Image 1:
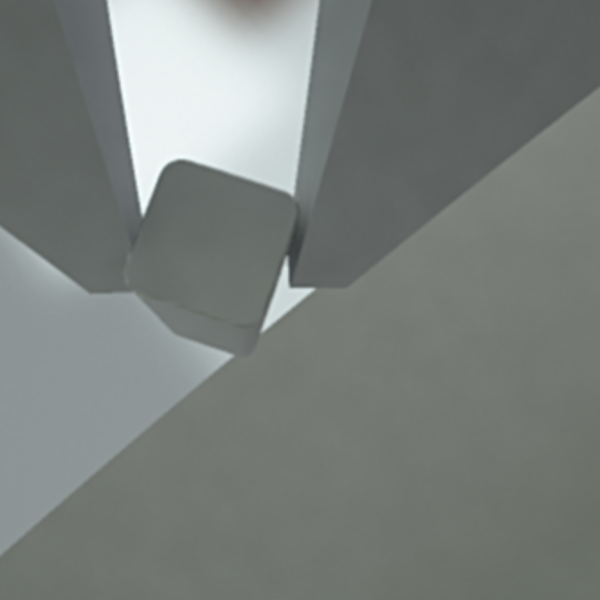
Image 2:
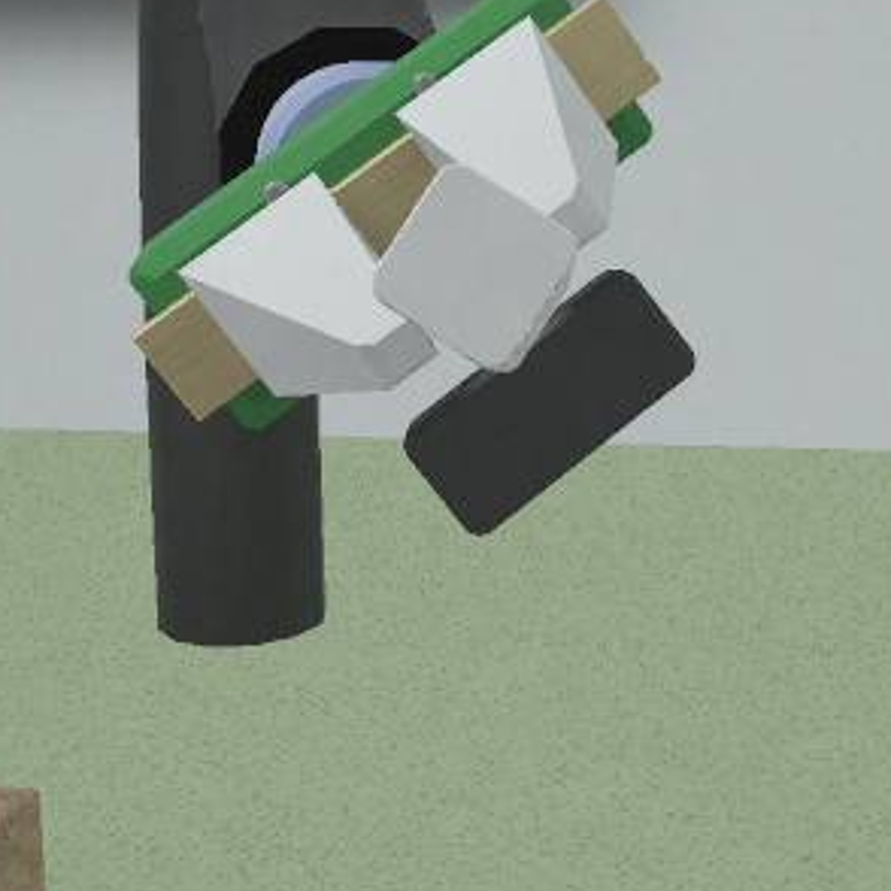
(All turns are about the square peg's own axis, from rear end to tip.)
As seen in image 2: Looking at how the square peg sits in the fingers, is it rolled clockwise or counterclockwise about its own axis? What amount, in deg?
Counterclockwise, 20.5 degrees

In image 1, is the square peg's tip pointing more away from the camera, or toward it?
Away
